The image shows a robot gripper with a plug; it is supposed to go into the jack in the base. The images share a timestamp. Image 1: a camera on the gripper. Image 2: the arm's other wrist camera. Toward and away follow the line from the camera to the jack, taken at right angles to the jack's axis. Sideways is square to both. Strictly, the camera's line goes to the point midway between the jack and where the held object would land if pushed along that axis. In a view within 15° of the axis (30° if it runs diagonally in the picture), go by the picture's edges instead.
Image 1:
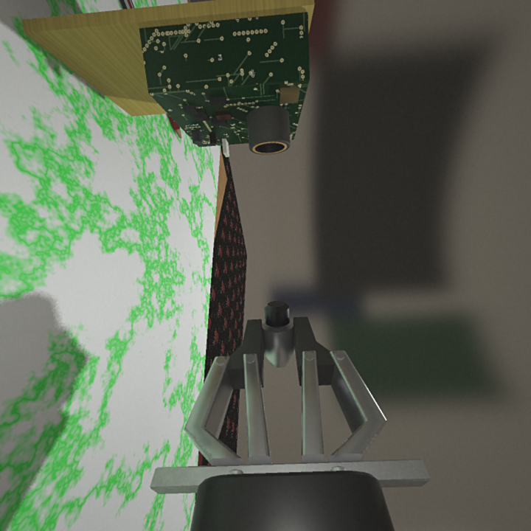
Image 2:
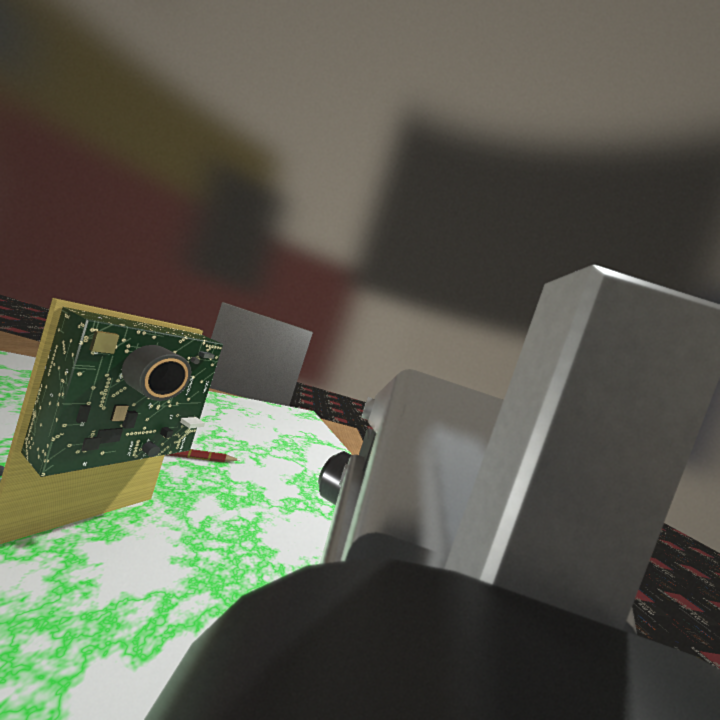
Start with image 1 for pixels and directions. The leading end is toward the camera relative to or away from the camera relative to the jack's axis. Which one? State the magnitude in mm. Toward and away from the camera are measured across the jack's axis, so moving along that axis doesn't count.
3 mm away
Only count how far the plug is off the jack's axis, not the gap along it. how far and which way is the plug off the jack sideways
1 mm left
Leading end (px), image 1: (276, 303)
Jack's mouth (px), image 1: (269, 148)
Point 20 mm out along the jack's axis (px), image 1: (272, 187)
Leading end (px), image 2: (328, 470)
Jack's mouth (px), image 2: (167, 378)
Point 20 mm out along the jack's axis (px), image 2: (194, 393)
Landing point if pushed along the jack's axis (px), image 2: (173, 381)
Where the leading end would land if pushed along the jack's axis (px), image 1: (267, 150)
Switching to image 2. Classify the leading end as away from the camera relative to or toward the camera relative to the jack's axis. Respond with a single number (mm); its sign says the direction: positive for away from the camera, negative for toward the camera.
+4
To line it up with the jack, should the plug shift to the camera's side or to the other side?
the camera's side
